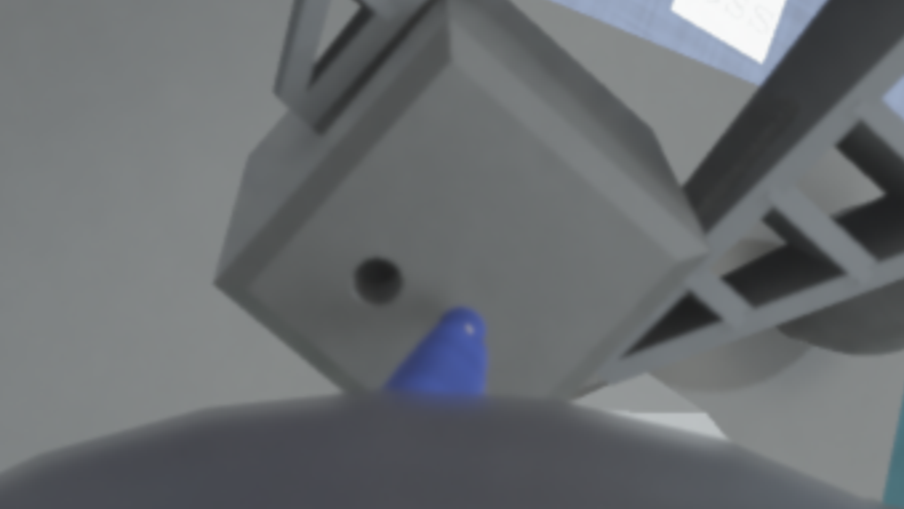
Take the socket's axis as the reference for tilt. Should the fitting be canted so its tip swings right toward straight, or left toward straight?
Left
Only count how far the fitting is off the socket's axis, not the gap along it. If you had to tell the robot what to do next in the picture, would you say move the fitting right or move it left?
I'd say move it left.
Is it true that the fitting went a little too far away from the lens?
Yes
